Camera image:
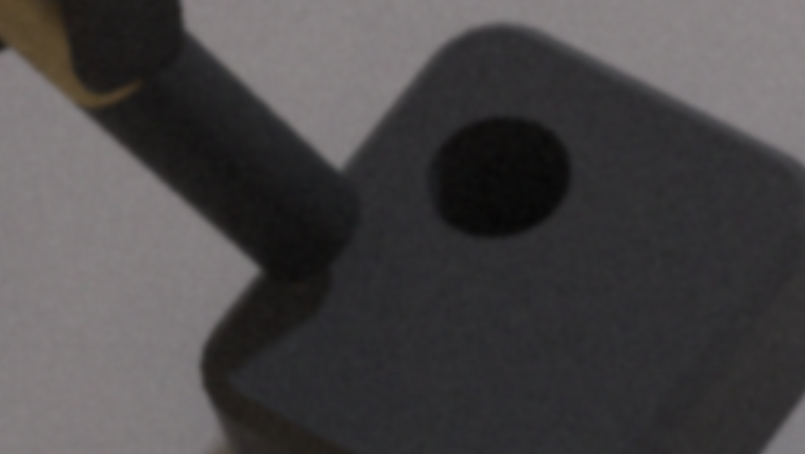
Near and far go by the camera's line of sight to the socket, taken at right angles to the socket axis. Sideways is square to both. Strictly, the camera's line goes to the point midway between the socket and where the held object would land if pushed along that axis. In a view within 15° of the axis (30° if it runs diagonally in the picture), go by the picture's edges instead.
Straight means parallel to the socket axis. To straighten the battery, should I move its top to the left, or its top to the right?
Top to the right
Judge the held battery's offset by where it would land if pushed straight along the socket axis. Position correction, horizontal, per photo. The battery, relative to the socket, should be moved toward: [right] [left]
Right
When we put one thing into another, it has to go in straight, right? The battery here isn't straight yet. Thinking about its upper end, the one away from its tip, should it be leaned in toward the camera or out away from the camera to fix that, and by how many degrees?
In toward the camera, 8 degrees.
